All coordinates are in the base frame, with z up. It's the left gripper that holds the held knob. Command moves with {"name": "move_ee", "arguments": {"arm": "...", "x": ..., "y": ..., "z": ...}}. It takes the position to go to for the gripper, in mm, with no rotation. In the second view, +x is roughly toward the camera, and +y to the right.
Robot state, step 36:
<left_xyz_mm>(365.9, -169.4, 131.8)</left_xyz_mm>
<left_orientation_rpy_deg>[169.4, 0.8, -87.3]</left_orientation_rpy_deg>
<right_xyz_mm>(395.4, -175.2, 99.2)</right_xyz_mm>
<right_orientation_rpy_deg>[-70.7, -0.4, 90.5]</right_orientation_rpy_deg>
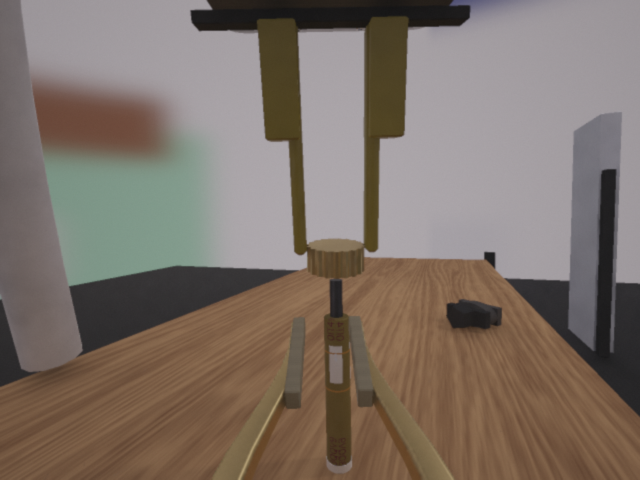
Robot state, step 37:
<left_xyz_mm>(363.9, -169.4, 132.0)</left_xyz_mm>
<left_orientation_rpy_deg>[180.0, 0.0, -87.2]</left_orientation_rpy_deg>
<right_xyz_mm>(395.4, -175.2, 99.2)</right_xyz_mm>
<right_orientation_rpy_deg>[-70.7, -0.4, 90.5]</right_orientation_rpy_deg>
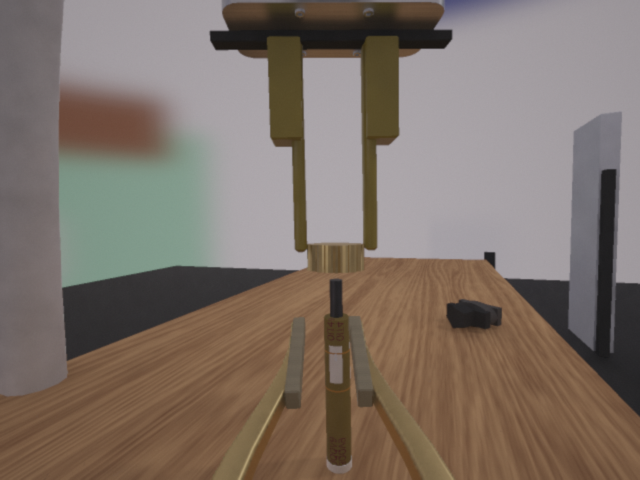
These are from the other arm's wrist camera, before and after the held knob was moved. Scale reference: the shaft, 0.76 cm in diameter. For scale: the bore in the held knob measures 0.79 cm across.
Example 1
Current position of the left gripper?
(363.9, -169.4, 132.0)
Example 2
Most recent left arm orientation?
[180.0, 0.0, -87.2]
